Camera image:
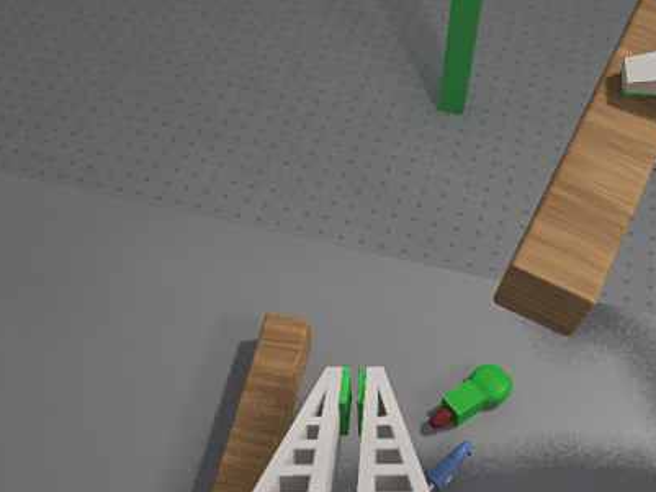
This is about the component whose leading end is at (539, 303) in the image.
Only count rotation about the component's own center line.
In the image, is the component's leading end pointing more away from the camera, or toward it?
toward
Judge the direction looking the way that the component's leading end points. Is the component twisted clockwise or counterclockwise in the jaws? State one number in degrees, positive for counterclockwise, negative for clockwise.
7
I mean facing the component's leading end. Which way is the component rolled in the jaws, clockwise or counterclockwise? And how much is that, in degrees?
clockwise, 7°
